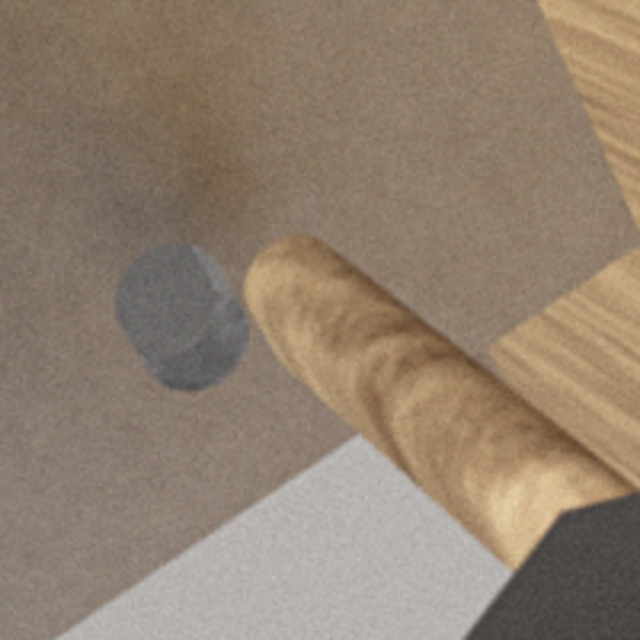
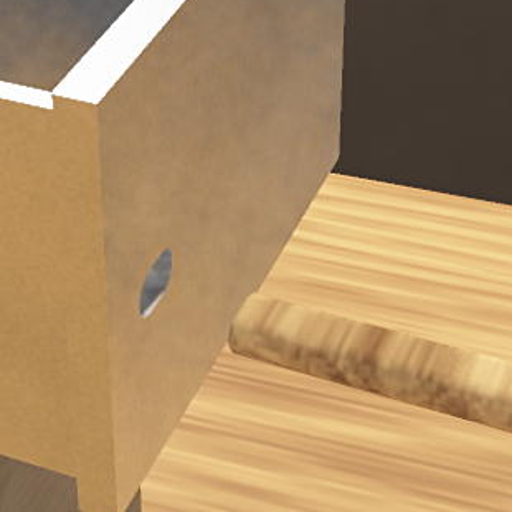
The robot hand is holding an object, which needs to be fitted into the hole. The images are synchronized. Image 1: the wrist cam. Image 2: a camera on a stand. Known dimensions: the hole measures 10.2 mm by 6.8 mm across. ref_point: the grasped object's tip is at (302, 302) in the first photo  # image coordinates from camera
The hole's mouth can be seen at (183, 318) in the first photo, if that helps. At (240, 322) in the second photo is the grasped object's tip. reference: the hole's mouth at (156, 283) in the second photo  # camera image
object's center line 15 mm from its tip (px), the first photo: (418, 400)

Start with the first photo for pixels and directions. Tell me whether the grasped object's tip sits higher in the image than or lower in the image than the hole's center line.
higher

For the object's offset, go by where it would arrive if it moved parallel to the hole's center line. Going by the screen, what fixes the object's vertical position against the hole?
Bring it lower
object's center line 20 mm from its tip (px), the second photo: (392, 364)
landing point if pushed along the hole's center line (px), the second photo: (164, 302)
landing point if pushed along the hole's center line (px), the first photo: (234, 243)

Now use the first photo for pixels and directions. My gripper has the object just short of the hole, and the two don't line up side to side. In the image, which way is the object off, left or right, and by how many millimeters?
Right, 3.7 mm

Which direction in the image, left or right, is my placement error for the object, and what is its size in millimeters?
Right, 3.7 mm

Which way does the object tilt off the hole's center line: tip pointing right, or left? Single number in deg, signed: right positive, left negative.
-1

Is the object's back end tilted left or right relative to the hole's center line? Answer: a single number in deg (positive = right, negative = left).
1
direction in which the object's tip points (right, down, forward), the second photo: [-0.91, -0.20, 0.36]
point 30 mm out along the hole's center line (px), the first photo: (392, 525)
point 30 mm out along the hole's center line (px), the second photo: (385, 342)

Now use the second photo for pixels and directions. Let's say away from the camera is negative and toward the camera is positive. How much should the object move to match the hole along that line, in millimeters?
+5.1 mm

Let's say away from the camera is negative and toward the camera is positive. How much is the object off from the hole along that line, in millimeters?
-5.1 mm

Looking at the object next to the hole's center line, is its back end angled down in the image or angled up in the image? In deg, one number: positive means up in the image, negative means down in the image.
-1
